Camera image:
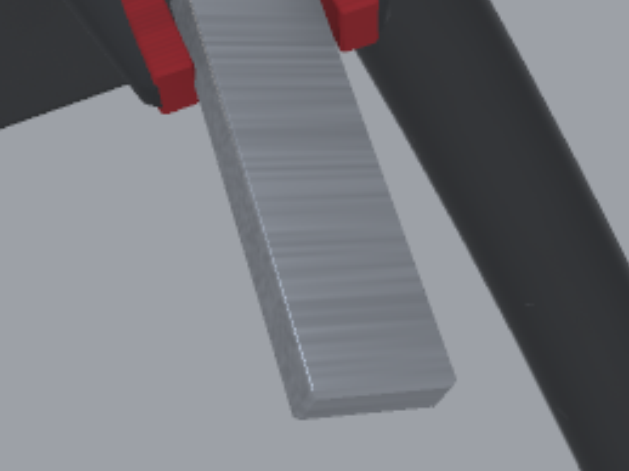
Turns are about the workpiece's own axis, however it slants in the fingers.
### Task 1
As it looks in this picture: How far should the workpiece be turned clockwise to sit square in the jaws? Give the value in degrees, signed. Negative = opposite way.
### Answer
-21.8
